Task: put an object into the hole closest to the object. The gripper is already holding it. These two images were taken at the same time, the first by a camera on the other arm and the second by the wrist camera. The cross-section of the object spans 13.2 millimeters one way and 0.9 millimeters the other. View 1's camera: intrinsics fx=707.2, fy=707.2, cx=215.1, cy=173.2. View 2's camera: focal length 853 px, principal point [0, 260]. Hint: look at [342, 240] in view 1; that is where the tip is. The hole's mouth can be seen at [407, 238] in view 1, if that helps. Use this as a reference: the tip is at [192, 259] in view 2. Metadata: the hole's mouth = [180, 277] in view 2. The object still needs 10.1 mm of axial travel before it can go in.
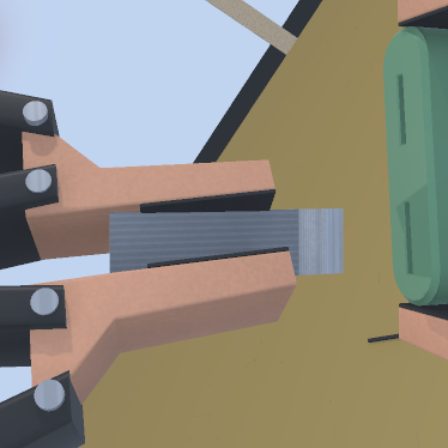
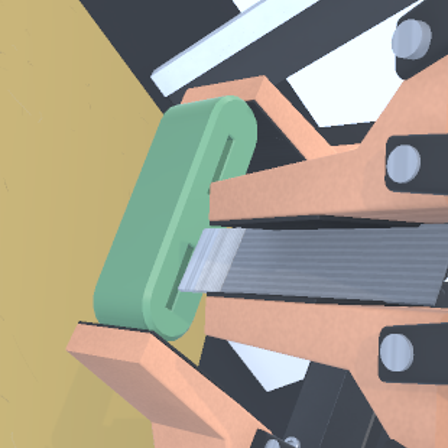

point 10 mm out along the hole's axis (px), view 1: [363, 239]
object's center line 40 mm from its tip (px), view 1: [152, 246]
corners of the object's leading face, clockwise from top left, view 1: [340, 208], [343, 208], [343, 273], [341, 272]
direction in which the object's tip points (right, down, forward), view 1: [0.94, 0.00, 0.33]
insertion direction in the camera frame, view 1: [0.94, 0.00, 0.33]
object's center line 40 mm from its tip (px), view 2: [393, 263]
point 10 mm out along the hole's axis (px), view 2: [219, 278]
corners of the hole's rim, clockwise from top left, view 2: [189, 244], [194, 248], [172, 310], [166, 306]
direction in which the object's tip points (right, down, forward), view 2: [-0.56, -0.01, 0.83]
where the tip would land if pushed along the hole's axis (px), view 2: [154, 259]
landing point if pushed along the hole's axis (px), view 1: [384, 239]
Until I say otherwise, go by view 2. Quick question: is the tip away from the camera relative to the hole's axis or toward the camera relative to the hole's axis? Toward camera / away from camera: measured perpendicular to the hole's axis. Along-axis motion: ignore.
toward
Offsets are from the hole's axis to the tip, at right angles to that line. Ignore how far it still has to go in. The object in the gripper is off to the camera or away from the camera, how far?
To the camera, 7.6 mm.
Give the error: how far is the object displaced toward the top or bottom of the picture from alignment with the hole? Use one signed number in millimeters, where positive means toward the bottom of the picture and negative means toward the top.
-3.4 mm
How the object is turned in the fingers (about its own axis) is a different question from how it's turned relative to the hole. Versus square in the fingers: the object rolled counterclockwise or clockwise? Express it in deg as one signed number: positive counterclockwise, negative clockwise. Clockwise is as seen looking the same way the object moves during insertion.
-29
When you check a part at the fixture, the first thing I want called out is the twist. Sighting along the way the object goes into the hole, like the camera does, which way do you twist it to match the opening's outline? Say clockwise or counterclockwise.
counterclockwise
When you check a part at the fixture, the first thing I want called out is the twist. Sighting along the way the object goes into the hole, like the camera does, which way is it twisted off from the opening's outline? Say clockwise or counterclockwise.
clockwise
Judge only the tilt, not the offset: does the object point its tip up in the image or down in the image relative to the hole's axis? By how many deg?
0°
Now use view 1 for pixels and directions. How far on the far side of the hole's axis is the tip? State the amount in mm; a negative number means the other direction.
+8.3
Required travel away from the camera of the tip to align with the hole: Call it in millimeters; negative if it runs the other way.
-8.3
